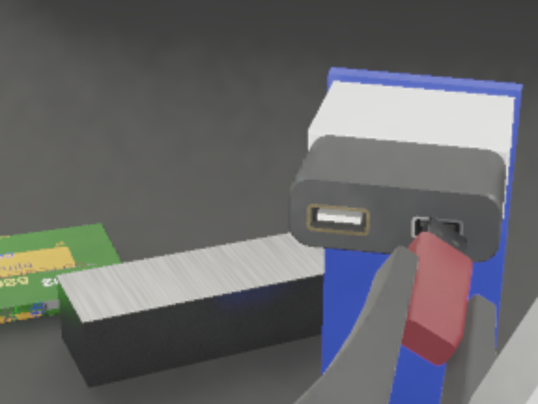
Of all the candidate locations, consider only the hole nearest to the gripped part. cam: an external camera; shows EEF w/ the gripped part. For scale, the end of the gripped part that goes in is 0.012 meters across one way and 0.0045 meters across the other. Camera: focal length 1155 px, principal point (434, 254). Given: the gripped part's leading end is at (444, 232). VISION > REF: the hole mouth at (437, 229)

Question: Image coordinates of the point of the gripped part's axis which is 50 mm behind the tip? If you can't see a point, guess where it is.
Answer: (424, 342)
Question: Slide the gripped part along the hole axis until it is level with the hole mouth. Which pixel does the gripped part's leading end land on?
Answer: (446, 224)
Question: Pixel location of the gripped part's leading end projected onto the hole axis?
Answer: (435, 237)
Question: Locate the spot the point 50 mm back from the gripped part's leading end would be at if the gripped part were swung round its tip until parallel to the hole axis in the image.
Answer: (428, 324)
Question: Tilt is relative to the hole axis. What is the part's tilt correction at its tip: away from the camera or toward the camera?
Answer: The tip needs 5.9° away from the camera.
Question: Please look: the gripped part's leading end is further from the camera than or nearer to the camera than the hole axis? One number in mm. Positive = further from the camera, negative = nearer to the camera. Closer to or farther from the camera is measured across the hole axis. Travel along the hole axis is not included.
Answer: -1.9
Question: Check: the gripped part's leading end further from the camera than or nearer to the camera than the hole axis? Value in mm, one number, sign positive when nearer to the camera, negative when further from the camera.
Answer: 1.9
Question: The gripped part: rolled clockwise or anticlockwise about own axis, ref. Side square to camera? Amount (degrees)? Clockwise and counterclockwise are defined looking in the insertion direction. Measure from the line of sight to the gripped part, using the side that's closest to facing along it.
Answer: Clockwise, 25.7°
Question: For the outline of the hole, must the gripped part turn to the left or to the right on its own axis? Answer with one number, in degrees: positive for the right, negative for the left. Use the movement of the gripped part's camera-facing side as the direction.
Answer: -31.3
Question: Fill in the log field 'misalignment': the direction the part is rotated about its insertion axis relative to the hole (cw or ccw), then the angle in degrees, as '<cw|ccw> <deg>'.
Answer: cw 31.3
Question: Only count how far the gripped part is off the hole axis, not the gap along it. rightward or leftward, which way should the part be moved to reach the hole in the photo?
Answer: leftward
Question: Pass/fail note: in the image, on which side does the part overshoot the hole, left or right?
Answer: Right
